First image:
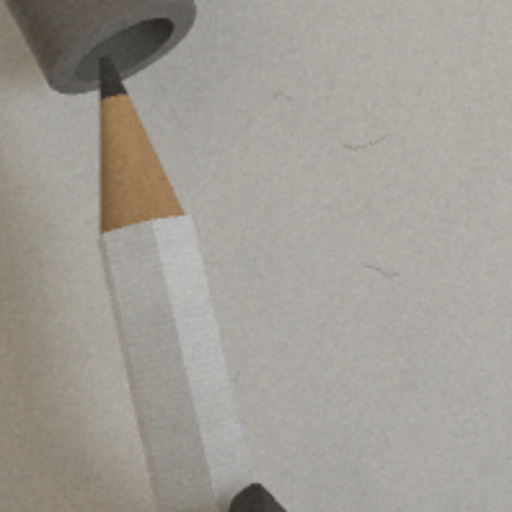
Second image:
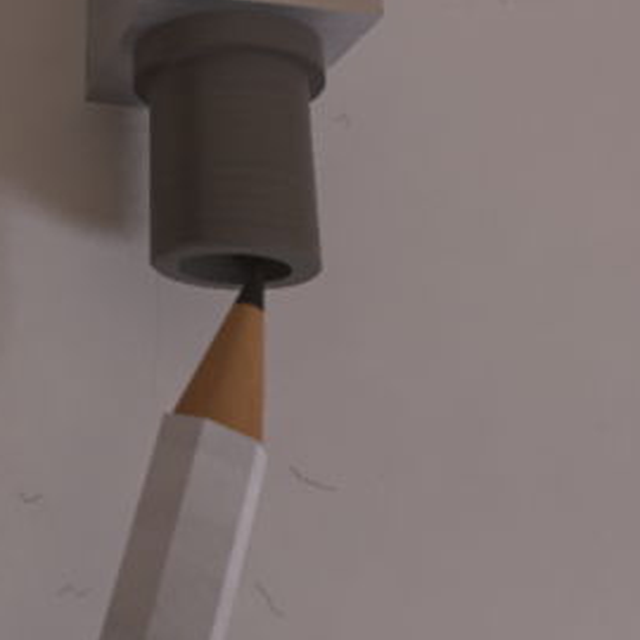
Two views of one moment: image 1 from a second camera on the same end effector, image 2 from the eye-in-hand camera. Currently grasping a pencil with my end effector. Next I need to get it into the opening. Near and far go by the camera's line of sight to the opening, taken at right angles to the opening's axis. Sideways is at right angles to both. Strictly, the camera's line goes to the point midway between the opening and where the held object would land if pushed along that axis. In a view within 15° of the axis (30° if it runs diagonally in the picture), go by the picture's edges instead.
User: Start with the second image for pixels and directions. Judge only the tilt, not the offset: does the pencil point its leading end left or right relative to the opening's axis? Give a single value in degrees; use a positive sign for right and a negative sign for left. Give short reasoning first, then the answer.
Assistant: Leading end at (258, 270)
30 mm back along its center line: (184, 551)
If it were straight, that would be at (273, 577)
The difference has a component of 88.6 px left
At about 11.29 px/mm, that's 88.6 / 11.29 = 7.8 mm
Its tail end leans asin(7.8 / 30) = 15° that way, so its leading end points right
Final answer: 15
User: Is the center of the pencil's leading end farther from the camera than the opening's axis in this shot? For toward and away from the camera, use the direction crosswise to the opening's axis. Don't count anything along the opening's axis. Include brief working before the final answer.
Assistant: The second image: leading end at (258, 270), opening at (233, 269)
The first image: leading end at (104, 57), opening at (125, 50)
Let g be the gap along the axis, d the offset away from the second image's camera, and s the offset to the right in the second image
s ≈ 2.5 mm
In the second image it looks 0.1 mm out along the axis: 0.96 g + 0.28 d = 0.1
In the first image it looks -2.2 mm across the axis (right is positive): 0.57 d + 0.82 s = -2.2
Solving: g = 2.3 mm, d = -7.5 mm
Final answer: no
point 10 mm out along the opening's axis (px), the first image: (167, 126)
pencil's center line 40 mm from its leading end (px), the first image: (190, 436)
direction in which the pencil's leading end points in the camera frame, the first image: [-0.23, -0.97, 0.13]
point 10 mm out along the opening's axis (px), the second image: (237, 356)
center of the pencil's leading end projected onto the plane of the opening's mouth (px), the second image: (257, 250)
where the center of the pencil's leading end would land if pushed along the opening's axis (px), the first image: (94, 39)
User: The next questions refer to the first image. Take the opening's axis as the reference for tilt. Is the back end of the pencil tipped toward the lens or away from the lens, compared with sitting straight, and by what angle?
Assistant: Away from the lens, 5°
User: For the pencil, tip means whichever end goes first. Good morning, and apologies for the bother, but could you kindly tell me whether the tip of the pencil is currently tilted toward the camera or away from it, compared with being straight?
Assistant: Toward
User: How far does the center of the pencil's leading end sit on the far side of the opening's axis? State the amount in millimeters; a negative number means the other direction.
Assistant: -7.6
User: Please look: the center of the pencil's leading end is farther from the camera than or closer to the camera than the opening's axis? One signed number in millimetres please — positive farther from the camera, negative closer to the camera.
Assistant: -7.6
